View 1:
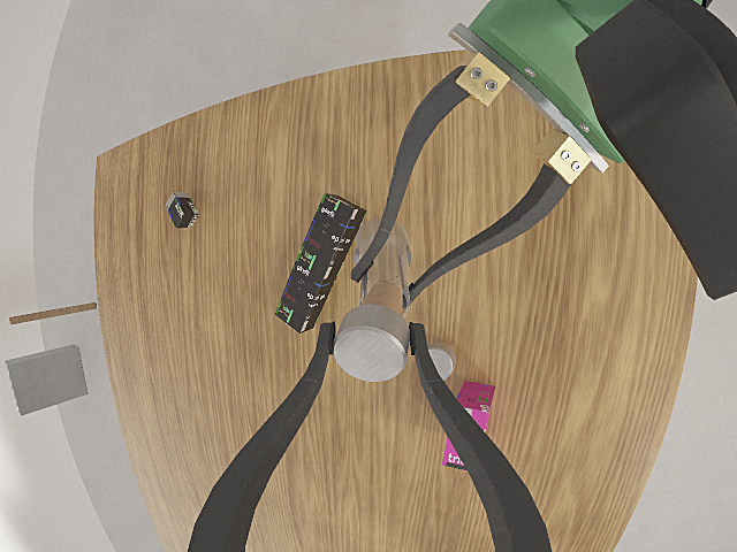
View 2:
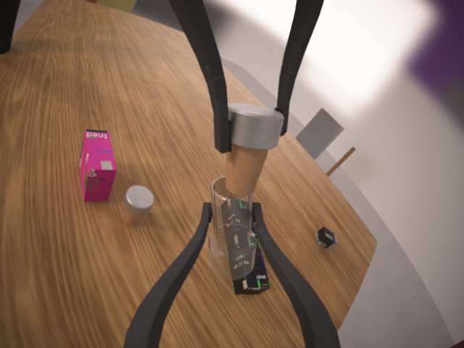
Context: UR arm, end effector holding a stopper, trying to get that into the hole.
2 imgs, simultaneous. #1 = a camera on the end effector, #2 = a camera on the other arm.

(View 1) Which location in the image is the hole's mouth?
[385, 304]

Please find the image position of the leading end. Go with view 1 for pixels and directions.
[386, 295]

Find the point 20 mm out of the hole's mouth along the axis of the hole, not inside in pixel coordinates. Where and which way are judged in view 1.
[386, 330]

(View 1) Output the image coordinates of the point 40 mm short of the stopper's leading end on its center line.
[369, 352]

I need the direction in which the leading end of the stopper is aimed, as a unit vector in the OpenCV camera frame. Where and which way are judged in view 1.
[0.20, -0.50, 0.84]

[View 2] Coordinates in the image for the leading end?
[239, 187]

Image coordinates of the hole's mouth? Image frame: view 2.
[231, 186]

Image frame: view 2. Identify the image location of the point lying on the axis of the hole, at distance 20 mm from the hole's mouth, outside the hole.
[231, 154]

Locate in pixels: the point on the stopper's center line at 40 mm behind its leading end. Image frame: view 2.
[253, 114]

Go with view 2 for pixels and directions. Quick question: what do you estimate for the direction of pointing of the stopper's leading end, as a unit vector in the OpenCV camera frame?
[-0.15, 0.89, 0.44]

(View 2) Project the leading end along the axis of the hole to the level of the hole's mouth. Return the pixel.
[239, 193]

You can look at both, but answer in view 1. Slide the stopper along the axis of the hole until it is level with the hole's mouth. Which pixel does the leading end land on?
[386, 291]

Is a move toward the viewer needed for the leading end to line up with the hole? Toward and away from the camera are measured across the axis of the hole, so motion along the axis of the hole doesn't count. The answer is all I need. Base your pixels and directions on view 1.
No

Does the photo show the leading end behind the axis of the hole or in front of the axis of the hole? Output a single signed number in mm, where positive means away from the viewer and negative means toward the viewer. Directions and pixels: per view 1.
-8.0

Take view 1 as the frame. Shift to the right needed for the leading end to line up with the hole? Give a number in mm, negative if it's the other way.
-0.7

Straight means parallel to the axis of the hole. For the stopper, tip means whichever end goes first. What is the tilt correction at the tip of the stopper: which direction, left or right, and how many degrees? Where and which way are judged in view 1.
Left, 11°

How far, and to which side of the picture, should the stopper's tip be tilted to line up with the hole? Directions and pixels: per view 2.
9° to the right

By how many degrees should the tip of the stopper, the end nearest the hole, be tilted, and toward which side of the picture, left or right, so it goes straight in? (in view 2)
9° to the right

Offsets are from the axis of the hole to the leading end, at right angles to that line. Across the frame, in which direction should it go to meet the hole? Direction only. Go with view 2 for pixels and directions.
left
